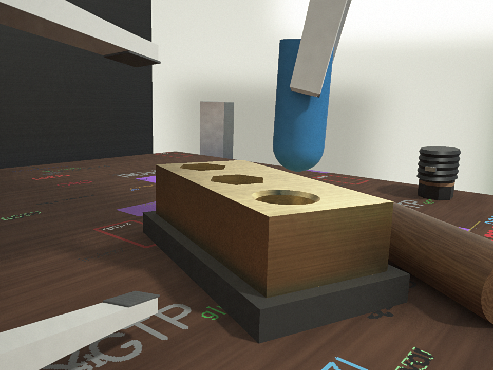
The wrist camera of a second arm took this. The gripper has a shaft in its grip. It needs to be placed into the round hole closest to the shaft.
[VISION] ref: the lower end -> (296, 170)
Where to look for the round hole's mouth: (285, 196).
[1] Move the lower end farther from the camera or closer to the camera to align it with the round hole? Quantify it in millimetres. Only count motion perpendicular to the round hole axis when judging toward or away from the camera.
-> 2 mm closer
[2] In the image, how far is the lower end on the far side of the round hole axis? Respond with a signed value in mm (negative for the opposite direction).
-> 2
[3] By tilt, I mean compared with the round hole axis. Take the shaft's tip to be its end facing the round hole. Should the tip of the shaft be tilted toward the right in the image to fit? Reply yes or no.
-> yes
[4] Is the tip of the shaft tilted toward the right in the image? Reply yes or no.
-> no
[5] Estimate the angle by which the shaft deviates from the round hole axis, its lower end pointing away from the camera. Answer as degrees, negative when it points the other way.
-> 2
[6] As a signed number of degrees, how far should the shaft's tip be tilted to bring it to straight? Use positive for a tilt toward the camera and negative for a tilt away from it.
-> +2°
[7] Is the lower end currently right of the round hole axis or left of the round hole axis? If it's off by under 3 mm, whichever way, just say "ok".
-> right
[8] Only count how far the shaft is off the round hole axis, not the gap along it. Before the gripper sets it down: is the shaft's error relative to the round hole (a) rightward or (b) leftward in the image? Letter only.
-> a
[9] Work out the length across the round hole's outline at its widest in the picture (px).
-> 60
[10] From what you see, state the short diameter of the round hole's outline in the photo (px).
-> 13
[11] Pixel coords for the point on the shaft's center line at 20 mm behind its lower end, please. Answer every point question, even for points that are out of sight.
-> (300, 125)
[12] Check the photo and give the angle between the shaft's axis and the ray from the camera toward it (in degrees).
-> 79
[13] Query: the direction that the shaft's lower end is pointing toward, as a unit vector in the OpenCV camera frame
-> [-0.05, 0.97, 0.24]
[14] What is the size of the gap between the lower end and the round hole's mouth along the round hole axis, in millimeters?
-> 12
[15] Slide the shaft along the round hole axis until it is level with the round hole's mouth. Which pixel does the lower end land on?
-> (295, 196)
